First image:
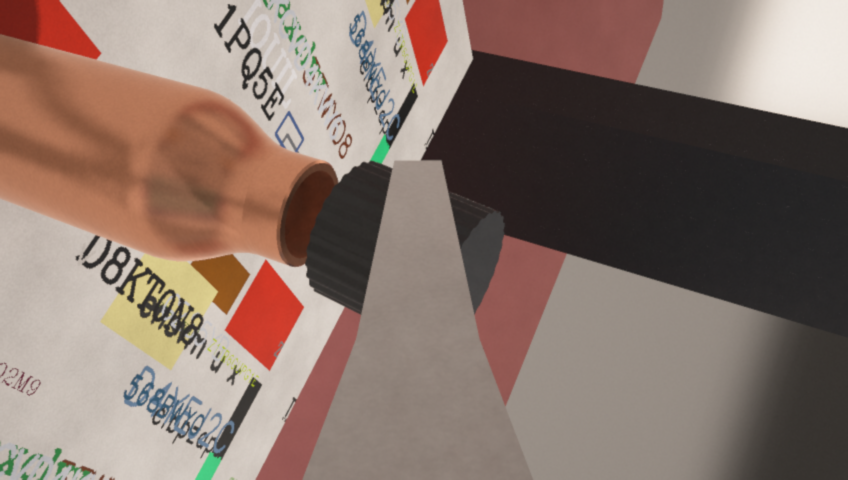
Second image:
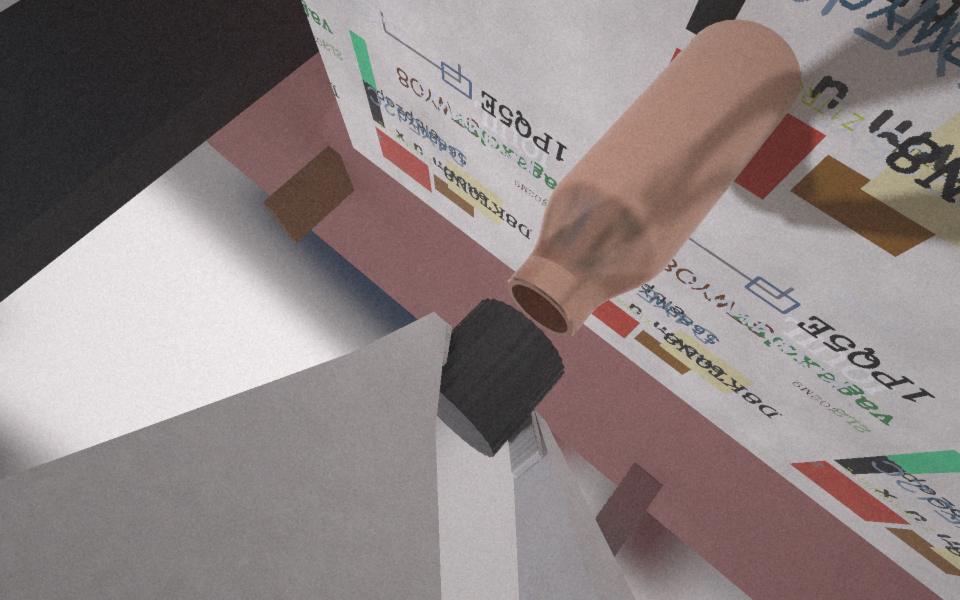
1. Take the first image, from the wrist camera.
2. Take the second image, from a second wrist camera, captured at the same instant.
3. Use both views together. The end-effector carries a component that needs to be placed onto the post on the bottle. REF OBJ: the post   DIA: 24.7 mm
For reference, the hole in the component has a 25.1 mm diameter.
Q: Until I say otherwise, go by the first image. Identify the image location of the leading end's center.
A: (349, 228)

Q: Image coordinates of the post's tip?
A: (311, 214)

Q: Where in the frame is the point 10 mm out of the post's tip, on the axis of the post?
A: (350, 227)

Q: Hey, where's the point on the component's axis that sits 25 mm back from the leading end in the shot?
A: (451, 274)

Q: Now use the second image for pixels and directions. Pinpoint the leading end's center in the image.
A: (520, 339)

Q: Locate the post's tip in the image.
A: (539, 309)

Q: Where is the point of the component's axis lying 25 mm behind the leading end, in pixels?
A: (459, 404)

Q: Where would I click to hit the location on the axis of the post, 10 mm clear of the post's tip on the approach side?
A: (517, 334)

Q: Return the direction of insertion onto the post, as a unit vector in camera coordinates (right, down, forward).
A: [0.65, -0.71, 0.27]

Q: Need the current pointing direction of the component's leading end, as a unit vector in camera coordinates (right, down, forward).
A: [0.67, -0.65, 0.36]

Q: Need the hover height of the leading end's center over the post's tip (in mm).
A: 11.0 mm

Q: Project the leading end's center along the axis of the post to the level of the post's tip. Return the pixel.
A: (544, 311)

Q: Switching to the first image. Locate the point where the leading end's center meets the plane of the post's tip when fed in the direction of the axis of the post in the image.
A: (306, 214)

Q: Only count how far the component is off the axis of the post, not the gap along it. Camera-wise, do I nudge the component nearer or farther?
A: farther

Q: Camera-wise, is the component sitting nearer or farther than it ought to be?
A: nearer

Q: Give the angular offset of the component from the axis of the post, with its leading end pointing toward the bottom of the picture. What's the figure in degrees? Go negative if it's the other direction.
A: -5.9

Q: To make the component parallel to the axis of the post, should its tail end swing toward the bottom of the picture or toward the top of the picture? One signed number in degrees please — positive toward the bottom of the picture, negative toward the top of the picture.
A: -5.9
